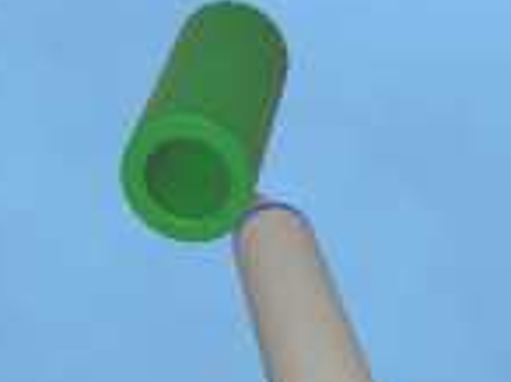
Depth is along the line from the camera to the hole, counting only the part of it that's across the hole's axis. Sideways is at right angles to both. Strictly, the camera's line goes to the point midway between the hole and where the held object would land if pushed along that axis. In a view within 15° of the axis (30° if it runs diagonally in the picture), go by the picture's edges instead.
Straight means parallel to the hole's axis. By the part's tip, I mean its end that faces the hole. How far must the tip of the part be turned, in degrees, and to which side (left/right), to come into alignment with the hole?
9 degrees, right
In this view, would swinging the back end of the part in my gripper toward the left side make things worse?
No
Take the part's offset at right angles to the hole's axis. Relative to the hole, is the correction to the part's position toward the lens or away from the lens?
Away from the lens
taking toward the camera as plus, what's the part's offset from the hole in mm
+9.3 mm
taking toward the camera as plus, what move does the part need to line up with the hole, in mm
-9.3 mm
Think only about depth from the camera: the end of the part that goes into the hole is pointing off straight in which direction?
Away from the camera
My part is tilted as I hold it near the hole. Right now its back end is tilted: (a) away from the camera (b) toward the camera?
b
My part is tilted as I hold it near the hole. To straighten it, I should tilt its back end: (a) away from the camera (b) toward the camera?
a
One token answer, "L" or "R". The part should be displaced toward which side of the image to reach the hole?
L
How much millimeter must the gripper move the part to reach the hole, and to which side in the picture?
10.5 mm to the left
